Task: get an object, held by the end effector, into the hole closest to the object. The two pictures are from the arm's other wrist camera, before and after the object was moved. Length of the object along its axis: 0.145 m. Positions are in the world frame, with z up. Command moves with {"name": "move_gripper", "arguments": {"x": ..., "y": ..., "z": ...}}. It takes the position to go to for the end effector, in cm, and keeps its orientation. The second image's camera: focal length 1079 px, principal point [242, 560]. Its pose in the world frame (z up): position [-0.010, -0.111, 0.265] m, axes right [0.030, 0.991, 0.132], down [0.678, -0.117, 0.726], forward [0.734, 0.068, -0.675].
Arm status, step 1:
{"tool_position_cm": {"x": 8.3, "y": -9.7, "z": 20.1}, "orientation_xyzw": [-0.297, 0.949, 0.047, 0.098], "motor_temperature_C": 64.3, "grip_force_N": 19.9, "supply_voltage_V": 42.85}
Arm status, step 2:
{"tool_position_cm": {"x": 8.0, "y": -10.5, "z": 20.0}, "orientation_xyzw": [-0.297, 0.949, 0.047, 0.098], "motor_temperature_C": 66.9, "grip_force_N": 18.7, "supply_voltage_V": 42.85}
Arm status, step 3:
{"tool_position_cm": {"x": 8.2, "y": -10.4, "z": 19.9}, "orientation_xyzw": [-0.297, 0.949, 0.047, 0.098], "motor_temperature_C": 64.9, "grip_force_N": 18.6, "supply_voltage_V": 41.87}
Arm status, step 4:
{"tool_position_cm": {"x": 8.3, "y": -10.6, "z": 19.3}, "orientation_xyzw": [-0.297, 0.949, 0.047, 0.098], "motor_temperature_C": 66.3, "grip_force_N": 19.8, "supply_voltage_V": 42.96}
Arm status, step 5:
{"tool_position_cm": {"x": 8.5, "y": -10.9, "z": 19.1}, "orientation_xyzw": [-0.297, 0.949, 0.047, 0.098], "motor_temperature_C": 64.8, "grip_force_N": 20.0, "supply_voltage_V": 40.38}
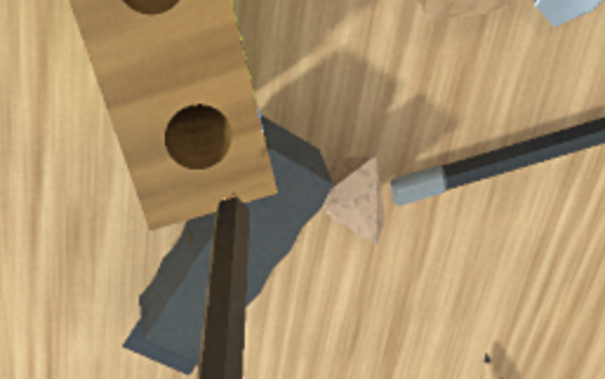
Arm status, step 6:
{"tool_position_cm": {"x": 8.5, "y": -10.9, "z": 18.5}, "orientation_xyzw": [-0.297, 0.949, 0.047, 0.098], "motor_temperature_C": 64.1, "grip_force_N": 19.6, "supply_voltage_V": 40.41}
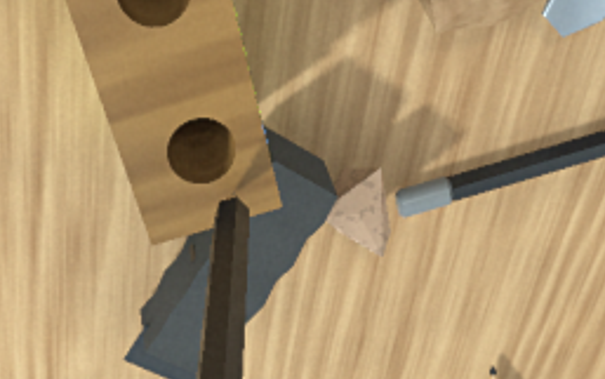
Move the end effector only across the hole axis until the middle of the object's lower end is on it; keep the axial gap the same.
{"name": "move_gripper", "arguments": {"x": 7.5, "y": -11.5, "z": 18.5}}
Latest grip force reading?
19.6 N
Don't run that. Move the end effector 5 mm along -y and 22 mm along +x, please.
{"name": "move_gripper", "arguments": {"x": 10.7, "y": -11.4, "z": 18.5}}
